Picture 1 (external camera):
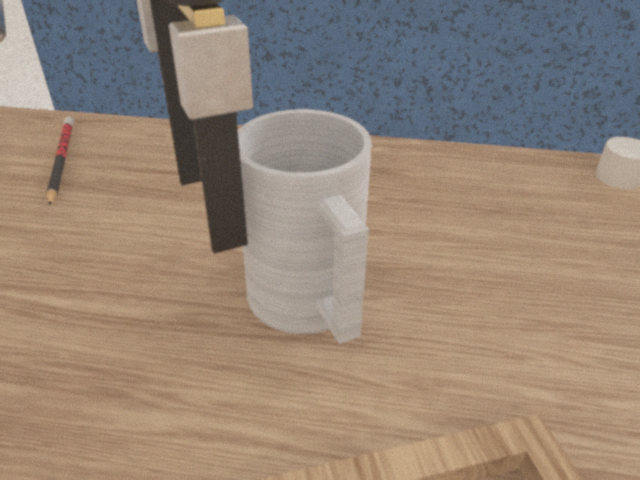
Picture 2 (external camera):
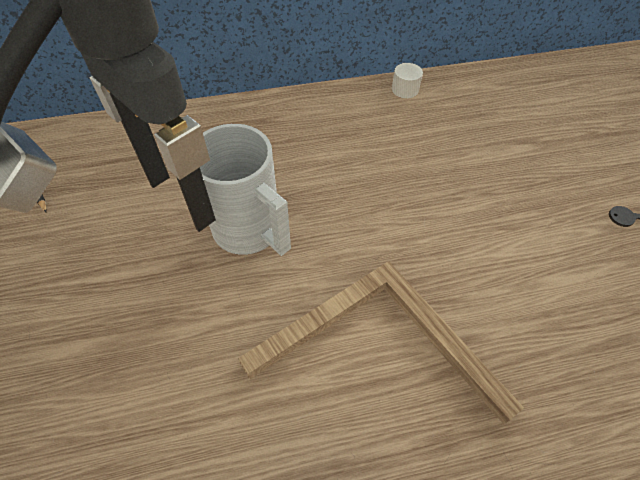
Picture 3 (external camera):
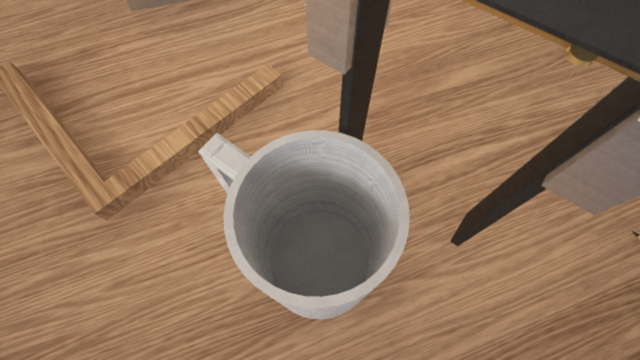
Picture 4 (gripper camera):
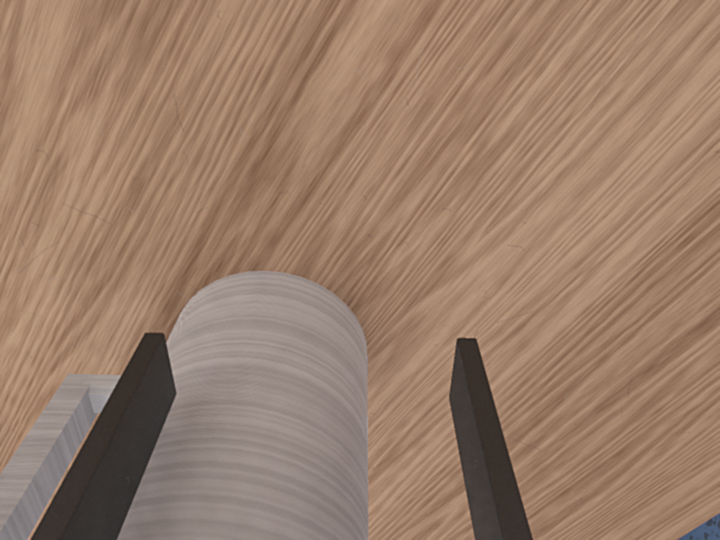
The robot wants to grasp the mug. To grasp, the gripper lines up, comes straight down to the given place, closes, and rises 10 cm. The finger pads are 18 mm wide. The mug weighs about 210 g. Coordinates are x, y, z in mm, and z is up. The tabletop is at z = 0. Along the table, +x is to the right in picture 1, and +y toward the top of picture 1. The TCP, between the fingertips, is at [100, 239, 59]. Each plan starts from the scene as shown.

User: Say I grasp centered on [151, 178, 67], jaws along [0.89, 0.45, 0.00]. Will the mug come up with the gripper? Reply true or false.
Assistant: true

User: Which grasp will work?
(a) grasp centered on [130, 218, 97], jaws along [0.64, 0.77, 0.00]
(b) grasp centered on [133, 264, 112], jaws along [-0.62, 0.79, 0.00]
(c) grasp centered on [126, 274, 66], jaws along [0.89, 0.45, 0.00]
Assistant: (a)

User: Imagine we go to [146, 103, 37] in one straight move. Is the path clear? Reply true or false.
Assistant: true

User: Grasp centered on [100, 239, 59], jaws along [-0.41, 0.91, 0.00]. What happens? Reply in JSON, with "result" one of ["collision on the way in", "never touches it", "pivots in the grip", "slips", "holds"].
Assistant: {"result": "never touches it"}

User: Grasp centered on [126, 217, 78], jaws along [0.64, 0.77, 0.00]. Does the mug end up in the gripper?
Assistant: Yes.

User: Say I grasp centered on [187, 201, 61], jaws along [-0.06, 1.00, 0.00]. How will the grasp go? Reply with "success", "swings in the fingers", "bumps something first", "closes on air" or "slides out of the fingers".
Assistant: bumps something first

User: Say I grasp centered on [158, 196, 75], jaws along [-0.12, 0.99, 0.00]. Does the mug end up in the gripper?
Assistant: Yes.

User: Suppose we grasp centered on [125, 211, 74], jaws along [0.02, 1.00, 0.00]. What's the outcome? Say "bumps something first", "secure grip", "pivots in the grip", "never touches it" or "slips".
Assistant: bumps something first

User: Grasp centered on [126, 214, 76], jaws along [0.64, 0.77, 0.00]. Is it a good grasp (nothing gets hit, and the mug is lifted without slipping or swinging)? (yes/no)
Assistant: yes
